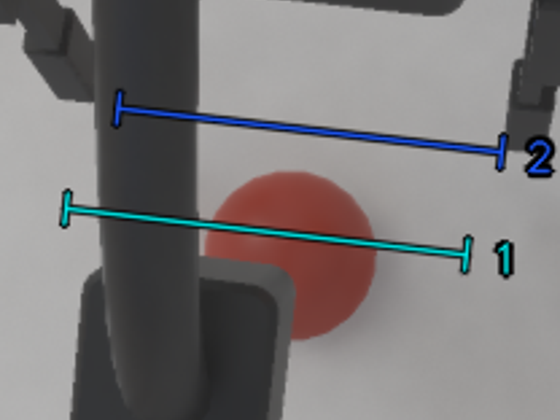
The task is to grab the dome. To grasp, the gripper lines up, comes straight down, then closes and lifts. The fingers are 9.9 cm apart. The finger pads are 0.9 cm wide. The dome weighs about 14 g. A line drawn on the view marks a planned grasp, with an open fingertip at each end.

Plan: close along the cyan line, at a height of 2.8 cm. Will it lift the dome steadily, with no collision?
No.
